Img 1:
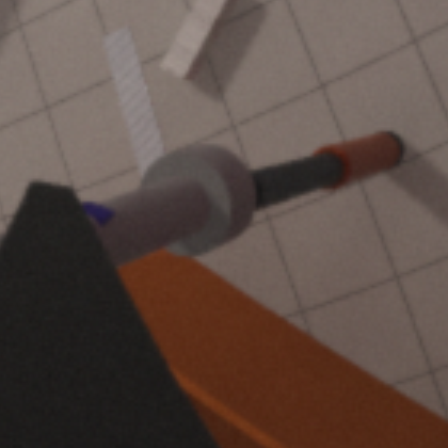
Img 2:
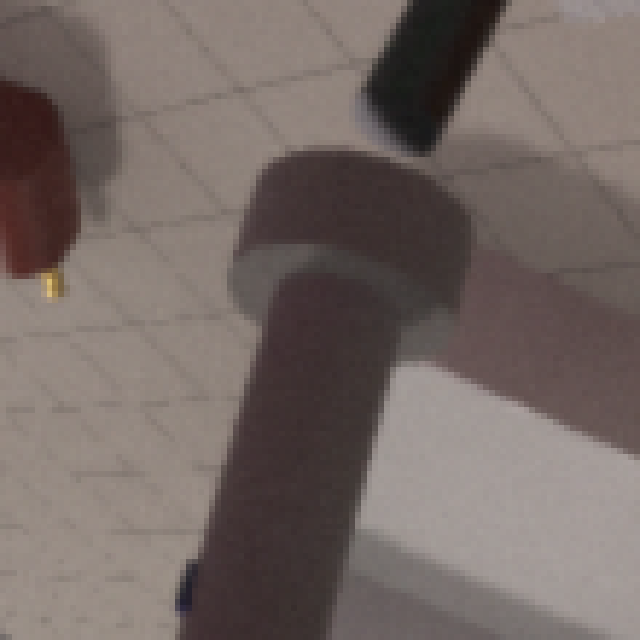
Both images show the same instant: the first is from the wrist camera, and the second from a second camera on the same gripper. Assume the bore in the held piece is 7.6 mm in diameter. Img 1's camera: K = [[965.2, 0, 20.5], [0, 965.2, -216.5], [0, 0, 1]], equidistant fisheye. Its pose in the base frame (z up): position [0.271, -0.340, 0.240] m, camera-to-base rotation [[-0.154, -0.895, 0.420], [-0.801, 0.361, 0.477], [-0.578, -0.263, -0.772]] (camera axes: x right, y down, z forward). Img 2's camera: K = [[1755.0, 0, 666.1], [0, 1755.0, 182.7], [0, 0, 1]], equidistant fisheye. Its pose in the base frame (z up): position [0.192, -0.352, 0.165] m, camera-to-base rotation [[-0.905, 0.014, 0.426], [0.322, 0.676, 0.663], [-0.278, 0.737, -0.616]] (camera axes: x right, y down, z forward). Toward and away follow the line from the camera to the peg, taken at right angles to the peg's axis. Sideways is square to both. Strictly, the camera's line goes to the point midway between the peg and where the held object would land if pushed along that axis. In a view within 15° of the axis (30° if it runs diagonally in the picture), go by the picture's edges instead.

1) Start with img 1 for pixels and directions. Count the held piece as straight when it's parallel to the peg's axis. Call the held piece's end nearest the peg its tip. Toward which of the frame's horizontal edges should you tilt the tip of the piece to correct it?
Toward the bottom edge
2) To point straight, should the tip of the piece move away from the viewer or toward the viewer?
away
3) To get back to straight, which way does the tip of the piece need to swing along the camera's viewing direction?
Away from the camera
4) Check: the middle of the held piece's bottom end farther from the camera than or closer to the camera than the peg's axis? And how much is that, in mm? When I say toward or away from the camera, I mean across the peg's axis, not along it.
Farther, 2.7 mm
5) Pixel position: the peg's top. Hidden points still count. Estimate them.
(243, 193)
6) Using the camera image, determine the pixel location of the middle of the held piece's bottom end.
(211, 193)
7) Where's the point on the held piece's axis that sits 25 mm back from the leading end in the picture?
(119, 230)
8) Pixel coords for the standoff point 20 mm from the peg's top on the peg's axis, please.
(191, 207)
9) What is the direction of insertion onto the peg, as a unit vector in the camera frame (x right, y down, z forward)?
[0.58, 0.26, 0.77]
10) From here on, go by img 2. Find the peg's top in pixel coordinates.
(395, 124)
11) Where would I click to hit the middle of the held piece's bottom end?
(365, 212)
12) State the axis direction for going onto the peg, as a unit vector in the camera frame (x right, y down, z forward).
[0.28, -0.74, 0.62]
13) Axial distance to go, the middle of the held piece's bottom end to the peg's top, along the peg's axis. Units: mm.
6.5 mm
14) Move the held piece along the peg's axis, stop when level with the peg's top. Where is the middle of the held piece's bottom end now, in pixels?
(397, 149)
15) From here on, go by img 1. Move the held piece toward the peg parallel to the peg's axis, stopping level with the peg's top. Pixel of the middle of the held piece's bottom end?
(227, 189)
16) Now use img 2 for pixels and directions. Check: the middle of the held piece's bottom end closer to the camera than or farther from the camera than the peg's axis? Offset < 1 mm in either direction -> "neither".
Farther
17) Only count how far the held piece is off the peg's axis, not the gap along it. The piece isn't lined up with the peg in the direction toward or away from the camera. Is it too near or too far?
Too far
